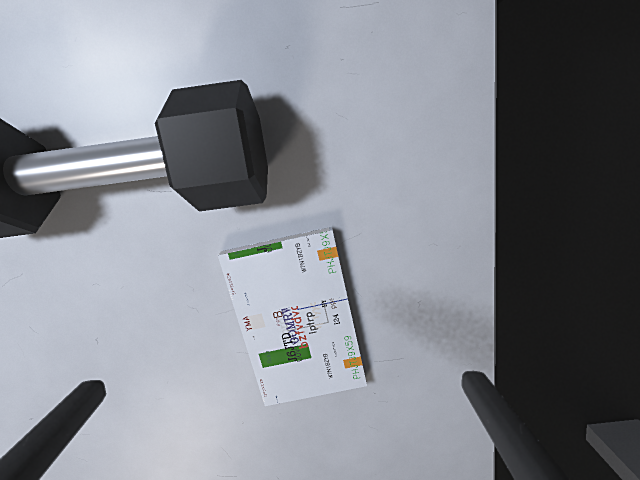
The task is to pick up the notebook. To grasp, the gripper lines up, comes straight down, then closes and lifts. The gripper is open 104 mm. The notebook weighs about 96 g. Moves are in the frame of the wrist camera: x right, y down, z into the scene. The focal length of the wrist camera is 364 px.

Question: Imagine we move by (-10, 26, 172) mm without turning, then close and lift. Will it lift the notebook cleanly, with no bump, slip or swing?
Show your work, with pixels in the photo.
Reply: Open fingertips: (224, 330) and (360, 327)
Their height above the table: 7 mm
Way in: clear.
The fingers overlap it by 4 mm from their tips.
Width at the pads: 84 mm
Once gripped, the pads press on it about 10° from head-on.
Weight: about 96 g
Center of mass: (296, 320), 7 mm horizontally from the middle of where it's gripped
The pads can hold that.
Answer: Yes.
